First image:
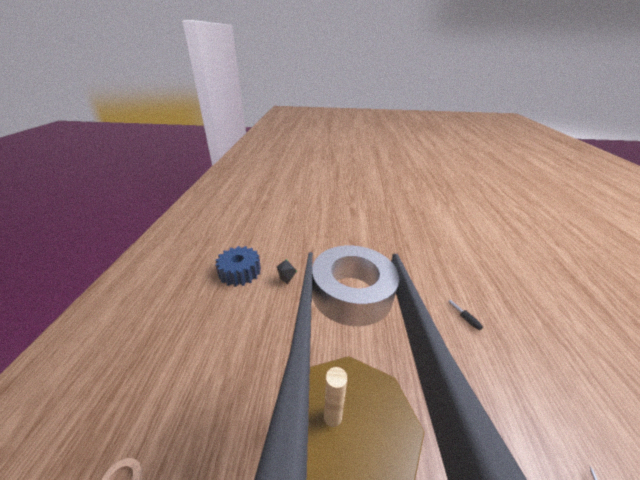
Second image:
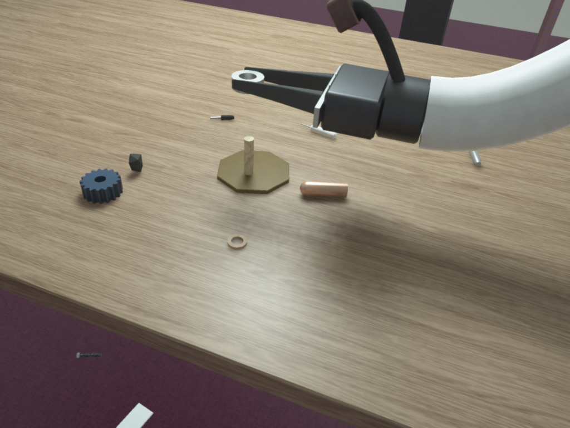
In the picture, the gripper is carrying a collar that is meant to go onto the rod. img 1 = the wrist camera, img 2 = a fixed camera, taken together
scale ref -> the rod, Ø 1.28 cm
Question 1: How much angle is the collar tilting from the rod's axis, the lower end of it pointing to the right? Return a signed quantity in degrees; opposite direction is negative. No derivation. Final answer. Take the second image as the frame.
-0.5

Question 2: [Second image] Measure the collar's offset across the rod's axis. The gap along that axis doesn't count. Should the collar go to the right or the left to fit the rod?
It should go to the right.

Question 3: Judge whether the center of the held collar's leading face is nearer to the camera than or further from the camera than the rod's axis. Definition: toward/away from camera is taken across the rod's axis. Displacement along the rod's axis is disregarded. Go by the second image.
further
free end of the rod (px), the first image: (336, 377)
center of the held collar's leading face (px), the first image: (351, 293)
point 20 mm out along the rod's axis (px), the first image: (338, 358)
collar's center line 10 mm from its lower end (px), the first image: (354, 278)
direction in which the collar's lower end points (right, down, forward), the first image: [-0.05, 0.82, 0.57]
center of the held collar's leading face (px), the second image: (247, 87)
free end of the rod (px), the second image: (248, 138)
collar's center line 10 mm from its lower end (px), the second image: (247, 79)
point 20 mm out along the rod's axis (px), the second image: (249, 124)
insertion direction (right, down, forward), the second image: [-0.06, 0.78, 0.63]
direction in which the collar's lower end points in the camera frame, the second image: [-0.06, 0.79, 0.60]
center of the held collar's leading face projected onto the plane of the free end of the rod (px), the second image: (247, 136)
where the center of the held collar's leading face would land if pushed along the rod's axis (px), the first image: (342, 371)
